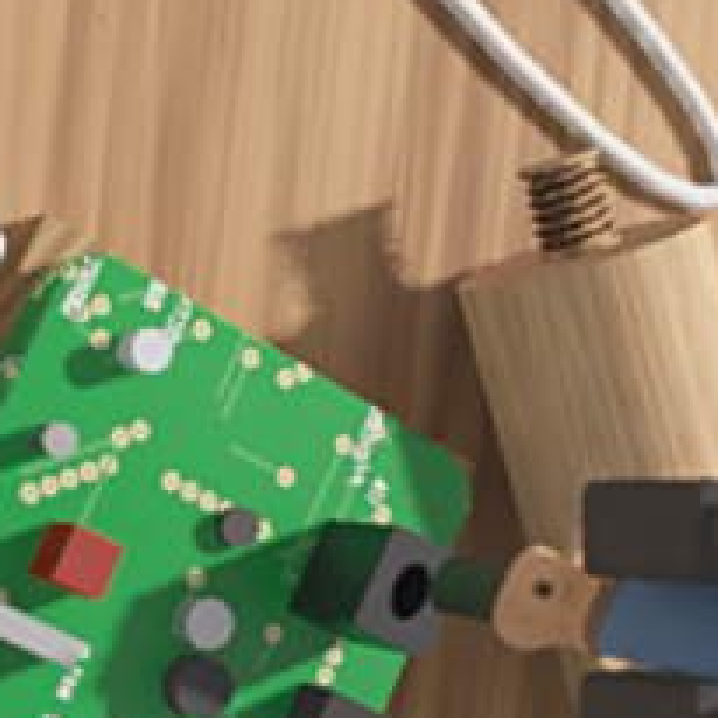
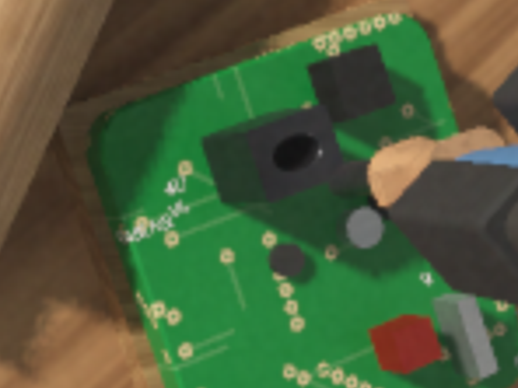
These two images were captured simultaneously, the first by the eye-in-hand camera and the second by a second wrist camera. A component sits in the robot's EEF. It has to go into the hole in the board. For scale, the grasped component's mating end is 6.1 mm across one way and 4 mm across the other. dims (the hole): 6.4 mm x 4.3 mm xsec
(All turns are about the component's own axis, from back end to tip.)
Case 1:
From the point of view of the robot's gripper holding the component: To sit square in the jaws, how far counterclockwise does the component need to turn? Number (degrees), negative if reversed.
+26

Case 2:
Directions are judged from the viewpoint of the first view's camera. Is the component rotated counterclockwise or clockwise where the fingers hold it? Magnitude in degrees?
clockwise, 26°

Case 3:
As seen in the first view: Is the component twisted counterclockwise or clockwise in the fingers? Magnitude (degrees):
clockwise, 26°

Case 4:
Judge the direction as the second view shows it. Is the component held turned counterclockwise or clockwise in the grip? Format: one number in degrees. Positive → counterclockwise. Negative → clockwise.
-26
